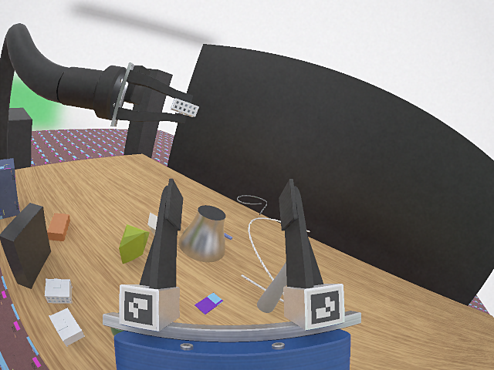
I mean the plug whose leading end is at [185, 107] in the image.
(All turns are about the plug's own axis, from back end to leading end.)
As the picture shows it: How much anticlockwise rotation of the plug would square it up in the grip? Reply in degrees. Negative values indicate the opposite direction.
+4

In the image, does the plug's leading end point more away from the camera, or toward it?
Toward
